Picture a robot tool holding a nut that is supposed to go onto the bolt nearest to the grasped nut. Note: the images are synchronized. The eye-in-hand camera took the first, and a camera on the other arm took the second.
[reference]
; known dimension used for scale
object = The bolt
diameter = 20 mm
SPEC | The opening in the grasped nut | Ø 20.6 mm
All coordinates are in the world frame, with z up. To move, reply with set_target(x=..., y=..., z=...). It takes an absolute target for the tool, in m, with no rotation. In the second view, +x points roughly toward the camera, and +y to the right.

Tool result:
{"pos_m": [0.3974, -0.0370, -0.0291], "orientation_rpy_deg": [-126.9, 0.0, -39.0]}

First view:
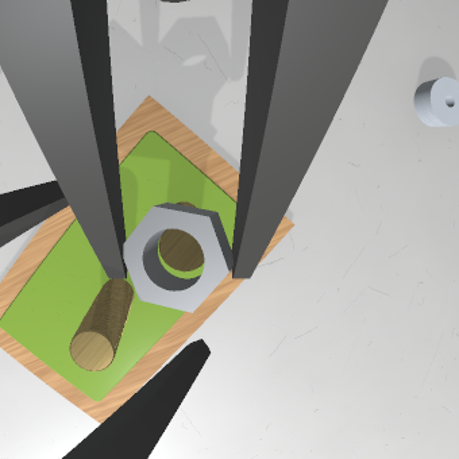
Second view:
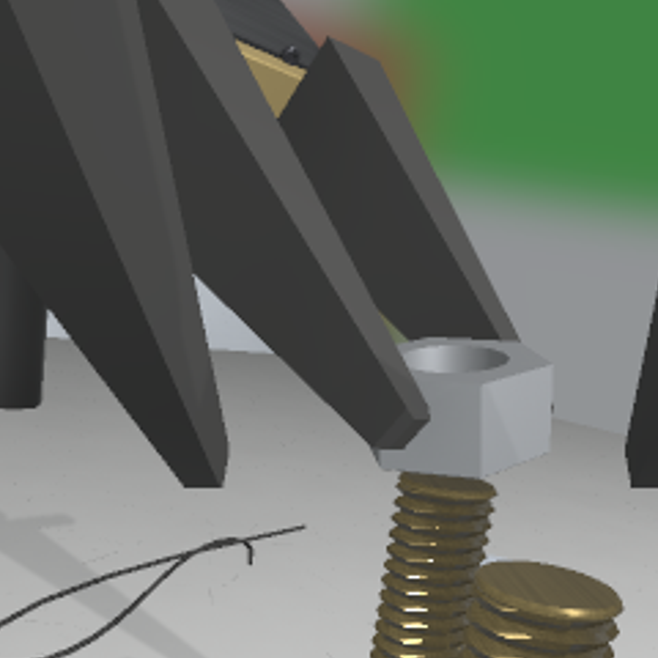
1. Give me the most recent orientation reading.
[-126.9, 0.0, -39.0]
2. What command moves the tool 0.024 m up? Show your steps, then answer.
Now at [0.3974, -0.0370, -0.0291]
Move by [0.0000, 0.0000, 0.0240]
x: 0.3974 + 0.0000 = 0.3974
y: -0.0370 + 0.0000 = -0.0370
z: -0.0291 + 0.0240 = -0.0051
Answer: set_target(x=0.3974, y=-0.0370, z=-0.0051)
